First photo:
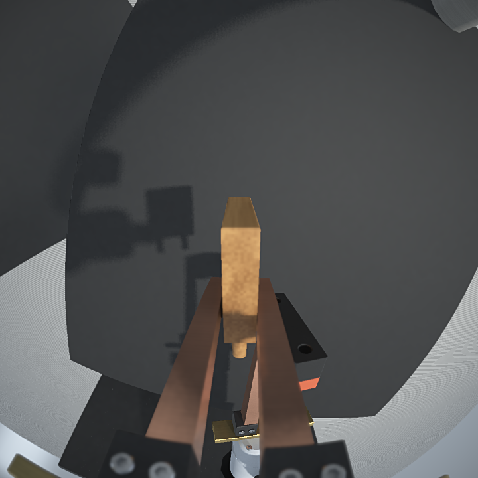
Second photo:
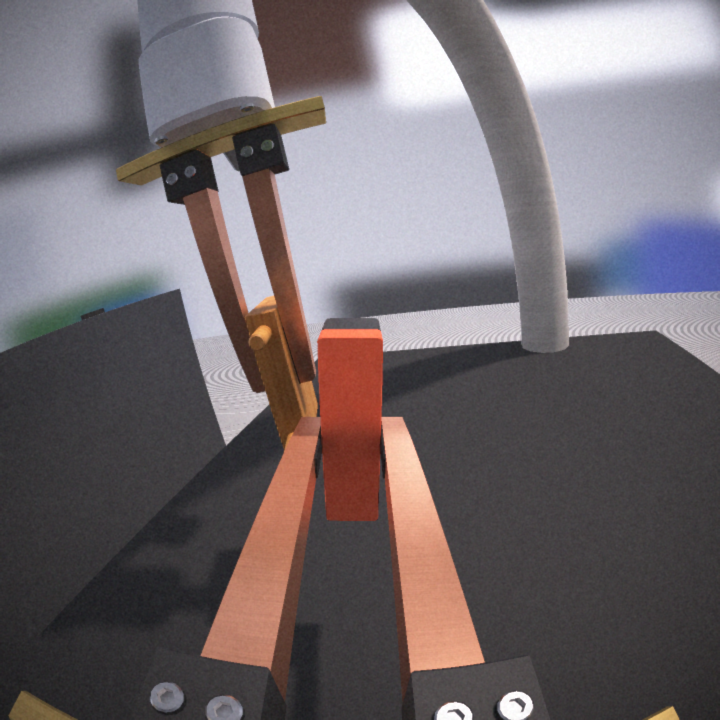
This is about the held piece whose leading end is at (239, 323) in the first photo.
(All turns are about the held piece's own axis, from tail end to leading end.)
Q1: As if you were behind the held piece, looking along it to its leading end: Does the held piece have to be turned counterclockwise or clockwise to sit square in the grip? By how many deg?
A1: 2 degrees clockwise
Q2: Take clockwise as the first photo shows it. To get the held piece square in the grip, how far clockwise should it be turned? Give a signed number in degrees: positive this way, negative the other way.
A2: 2
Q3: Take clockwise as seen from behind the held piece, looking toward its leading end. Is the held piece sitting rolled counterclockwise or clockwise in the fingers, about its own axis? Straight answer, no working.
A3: Counterclockwise
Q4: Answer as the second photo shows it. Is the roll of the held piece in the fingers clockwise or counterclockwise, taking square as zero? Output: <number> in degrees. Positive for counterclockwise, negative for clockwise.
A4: -2
